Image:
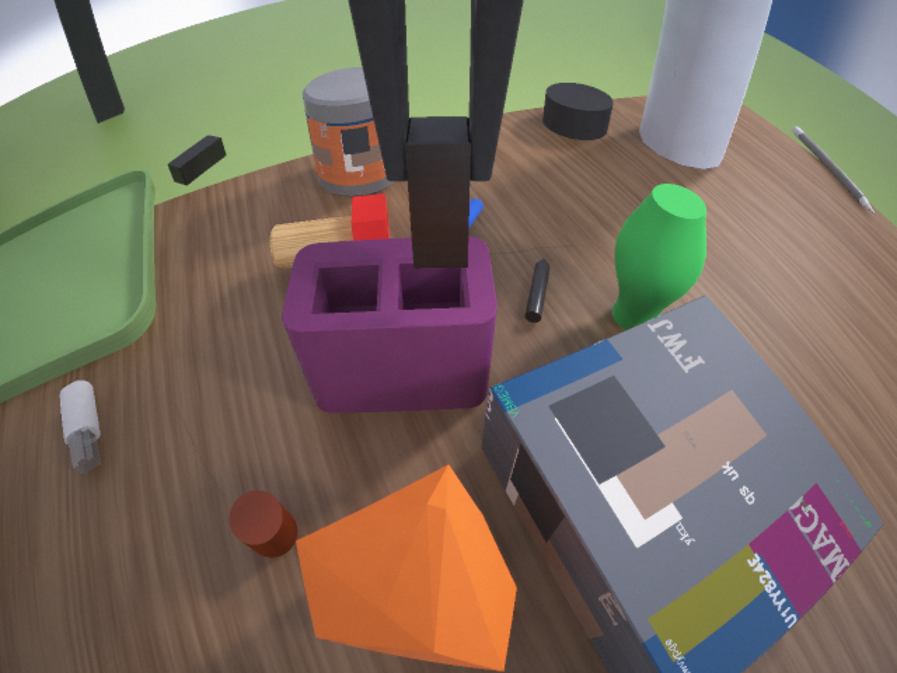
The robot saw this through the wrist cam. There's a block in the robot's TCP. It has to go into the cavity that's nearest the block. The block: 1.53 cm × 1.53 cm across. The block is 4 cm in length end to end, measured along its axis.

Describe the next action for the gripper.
Tilt the block's rear end 2° toward the camera, pivoting on its tip. Twist it 3° counterclockwise, as seen from its rear end. Shift the block 3.5 mm left and 5.2 mm away from the camera. Then guide it straight in.
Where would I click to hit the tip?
[441, 252]
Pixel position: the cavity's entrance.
[430, 281]
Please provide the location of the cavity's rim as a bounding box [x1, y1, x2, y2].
[397, 258, 465, 307]
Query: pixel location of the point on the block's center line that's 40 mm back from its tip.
[438, 128]
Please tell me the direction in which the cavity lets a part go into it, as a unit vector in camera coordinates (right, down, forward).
[0.00, 0.62, 0.79]
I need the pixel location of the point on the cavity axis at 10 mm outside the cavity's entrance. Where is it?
[429, 259]
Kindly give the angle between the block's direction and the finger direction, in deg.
2°
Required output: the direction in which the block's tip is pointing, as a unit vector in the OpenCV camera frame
[0.01, 0.65, 0.76]
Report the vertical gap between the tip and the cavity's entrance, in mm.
17.6 mm
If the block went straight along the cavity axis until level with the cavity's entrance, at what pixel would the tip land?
[441, 292]
